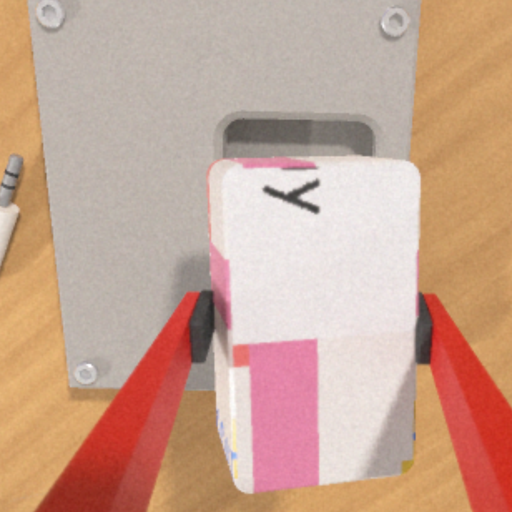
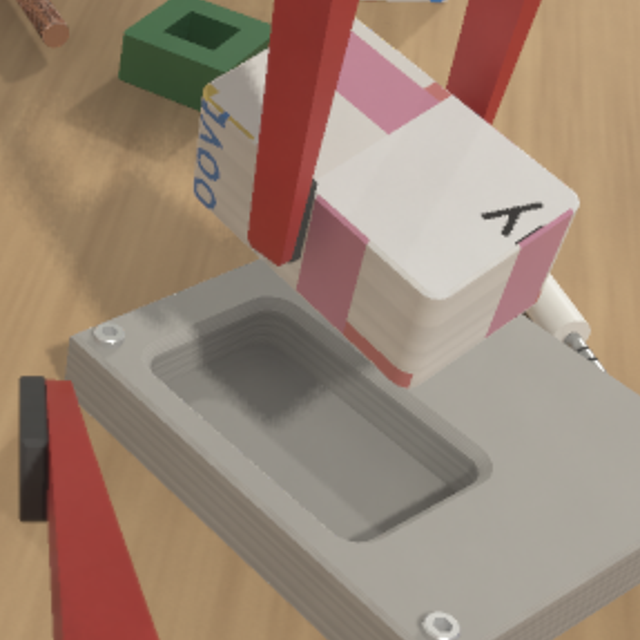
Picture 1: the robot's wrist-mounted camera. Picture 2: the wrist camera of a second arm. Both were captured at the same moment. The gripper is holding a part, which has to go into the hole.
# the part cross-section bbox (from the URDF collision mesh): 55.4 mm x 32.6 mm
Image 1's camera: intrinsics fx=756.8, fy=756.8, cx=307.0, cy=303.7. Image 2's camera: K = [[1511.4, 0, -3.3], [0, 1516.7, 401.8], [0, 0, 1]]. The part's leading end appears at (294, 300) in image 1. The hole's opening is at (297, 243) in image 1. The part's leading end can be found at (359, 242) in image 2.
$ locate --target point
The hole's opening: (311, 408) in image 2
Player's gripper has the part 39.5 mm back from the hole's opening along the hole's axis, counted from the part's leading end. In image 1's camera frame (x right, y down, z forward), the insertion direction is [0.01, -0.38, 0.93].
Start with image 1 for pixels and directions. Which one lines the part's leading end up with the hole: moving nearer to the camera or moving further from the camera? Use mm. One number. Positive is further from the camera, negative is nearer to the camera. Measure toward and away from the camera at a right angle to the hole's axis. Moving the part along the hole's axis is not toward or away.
0.9
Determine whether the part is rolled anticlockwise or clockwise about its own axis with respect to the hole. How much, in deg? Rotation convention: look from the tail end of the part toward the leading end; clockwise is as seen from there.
1° anticlockwise
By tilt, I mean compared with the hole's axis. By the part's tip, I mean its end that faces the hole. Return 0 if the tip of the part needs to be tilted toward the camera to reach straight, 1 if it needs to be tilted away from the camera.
0
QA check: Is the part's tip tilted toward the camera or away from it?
The tip is tilted 10° away from the camera.
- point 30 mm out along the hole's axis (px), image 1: (294, 287)
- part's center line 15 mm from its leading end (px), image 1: (312, 317)
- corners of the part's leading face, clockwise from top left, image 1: (208, 162), (370, 158), (369, 421), (220, 436)
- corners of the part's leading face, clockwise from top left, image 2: (189, 190), (320, 110), (540, 297), (404, 392)
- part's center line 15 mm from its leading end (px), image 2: (374, 184)
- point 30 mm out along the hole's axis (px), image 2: (345, 283)
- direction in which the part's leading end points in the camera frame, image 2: [0.04, 0.54, 0.84]
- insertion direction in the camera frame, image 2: [-0.06, 0.75, 0.66]
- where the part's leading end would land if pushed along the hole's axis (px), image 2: (314, 411)
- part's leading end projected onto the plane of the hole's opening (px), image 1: (298, 239)
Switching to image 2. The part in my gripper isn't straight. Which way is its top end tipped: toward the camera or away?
Toward the camera.
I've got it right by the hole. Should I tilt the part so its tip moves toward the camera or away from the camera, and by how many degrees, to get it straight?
Tip toward the camera, 16°
